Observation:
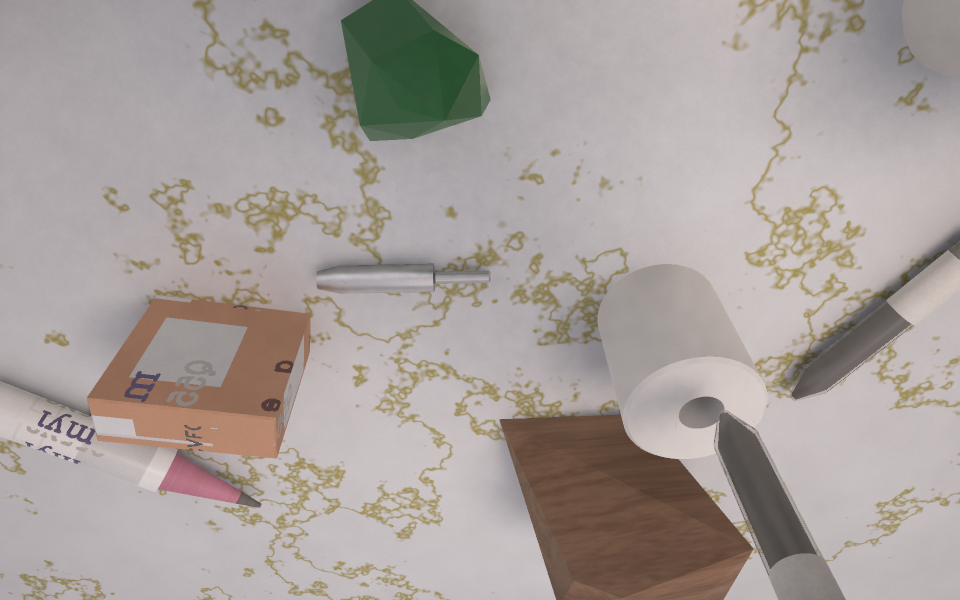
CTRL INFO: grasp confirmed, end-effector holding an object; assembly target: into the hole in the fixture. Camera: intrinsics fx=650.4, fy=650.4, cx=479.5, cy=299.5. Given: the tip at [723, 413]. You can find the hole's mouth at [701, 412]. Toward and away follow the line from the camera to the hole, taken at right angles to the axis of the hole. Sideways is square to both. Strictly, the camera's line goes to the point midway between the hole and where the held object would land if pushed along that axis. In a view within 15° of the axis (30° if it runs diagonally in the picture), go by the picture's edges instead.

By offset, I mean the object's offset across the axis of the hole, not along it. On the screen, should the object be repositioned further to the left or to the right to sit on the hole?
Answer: It should be repositioned further to the left.
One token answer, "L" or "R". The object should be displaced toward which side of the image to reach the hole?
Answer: L
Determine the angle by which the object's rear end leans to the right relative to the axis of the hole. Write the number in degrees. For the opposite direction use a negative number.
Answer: +1
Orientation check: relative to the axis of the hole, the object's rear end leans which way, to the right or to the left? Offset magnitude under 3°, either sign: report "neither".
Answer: neither
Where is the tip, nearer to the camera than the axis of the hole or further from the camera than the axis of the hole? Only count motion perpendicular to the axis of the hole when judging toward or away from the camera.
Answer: nearer
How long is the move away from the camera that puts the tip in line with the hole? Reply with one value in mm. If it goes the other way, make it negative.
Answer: +10
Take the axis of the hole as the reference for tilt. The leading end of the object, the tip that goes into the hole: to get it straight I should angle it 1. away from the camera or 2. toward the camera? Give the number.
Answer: 2
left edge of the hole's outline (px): [679, 420]
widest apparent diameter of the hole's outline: 47 px
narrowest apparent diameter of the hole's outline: 31 px
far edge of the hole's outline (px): [707, 426]
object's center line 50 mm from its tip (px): [806, 589]
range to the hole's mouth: 19.7 cm
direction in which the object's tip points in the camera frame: [-0.01, -0.54, 0.84]
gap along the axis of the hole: 11 mm
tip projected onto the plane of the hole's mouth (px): [710, 384]
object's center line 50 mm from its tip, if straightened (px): [803, 597]
